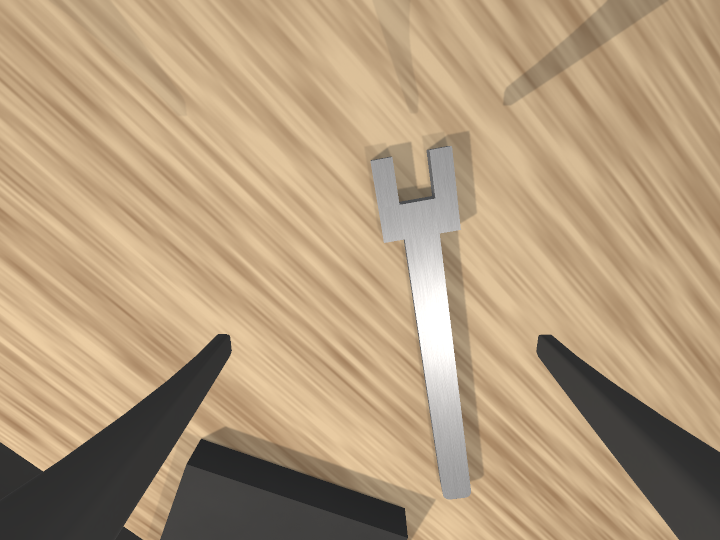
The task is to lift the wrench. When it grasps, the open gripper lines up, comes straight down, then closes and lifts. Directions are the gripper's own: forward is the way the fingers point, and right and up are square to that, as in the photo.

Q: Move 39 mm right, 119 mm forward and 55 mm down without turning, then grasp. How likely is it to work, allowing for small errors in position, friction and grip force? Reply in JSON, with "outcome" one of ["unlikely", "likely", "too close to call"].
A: {"outcome": "likely"}

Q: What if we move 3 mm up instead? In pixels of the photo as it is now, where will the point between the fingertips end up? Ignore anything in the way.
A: [382, 336]

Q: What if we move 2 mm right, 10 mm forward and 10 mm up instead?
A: [388, 305]

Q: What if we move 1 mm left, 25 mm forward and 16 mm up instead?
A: [377, 275]

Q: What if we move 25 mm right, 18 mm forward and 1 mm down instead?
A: [446, 324]

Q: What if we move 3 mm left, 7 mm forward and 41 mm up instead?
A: [374, 218]

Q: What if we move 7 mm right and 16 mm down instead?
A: [402, 386]

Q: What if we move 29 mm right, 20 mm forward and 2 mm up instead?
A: [456, 314]
